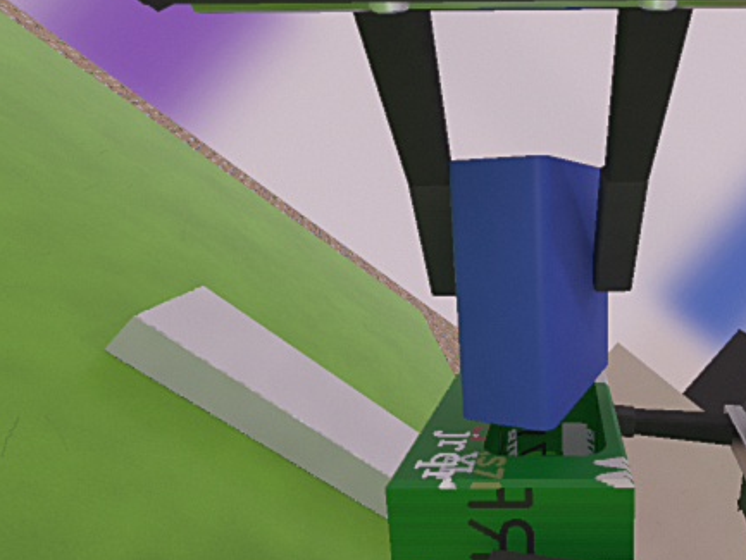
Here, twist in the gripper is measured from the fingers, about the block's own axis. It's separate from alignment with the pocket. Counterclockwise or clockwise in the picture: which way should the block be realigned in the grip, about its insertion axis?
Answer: counterclockwise

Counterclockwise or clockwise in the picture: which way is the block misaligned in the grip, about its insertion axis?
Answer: clockwise

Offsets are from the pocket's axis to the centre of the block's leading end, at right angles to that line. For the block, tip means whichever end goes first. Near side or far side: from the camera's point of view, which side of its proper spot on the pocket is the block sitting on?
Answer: Near side

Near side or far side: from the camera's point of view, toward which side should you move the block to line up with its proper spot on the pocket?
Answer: Far side

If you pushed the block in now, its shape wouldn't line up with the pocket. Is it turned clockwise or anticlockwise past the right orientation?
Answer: It's turned clockwise past it.
